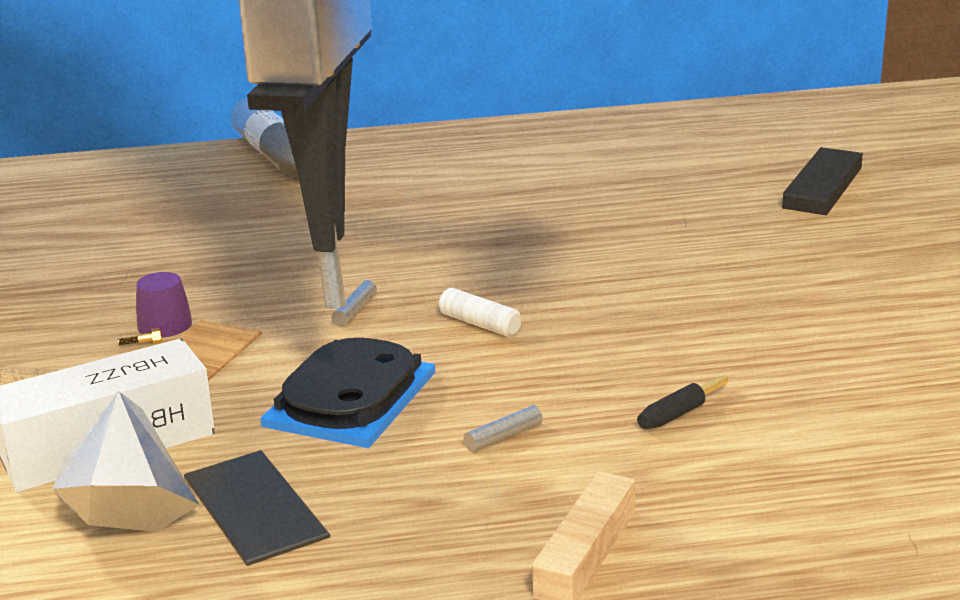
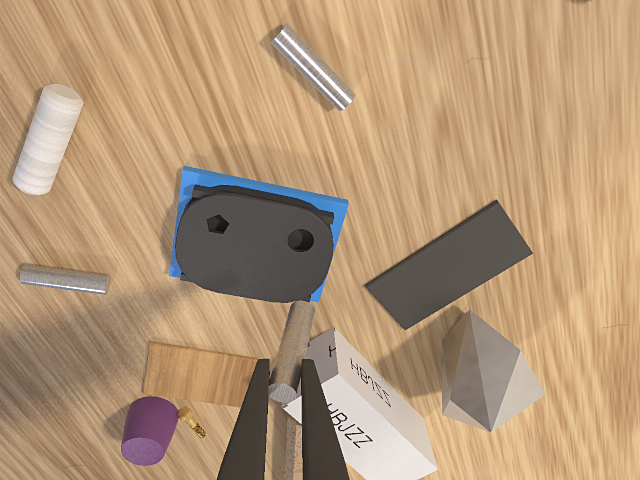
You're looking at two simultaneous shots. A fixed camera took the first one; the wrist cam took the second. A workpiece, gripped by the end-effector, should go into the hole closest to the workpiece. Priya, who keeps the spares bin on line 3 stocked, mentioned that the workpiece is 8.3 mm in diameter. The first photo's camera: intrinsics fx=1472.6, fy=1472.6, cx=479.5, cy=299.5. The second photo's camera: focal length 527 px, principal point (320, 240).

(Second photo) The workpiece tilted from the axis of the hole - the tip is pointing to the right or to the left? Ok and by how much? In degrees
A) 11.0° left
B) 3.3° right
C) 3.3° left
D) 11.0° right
D

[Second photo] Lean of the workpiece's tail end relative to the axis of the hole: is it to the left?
Yes

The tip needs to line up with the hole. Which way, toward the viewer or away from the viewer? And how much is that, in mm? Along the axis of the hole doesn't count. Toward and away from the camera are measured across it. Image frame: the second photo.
2.8 mm toward

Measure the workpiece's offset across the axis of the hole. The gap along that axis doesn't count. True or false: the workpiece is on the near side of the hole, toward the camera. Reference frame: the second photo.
False

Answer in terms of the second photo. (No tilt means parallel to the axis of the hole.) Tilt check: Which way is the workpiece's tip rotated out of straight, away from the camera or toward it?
The tip is rotated 6.2° toward the camera.

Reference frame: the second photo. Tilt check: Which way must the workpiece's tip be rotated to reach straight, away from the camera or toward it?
The tip must be rotated 6.2° away from the camera.
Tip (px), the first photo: (335, 306)
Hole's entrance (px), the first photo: (350, 394)
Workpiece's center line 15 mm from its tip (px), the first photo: (330, 269)
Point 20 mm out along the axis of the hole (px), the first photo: (346, 351)
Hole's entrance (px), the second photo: (300, 240)
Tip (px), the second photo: (302, 310)
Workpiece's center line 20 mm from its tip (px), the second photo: (290, 357)
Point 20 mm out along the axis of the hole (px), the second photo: (301, 268)
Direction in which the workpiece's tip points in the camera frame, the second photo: [0.15, -0.58, 0.80]
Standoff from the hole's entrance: 40.1 mm
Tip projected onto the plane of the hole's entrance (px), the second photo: (301, 246)
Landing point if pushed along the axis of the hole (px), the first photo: (343, 394)
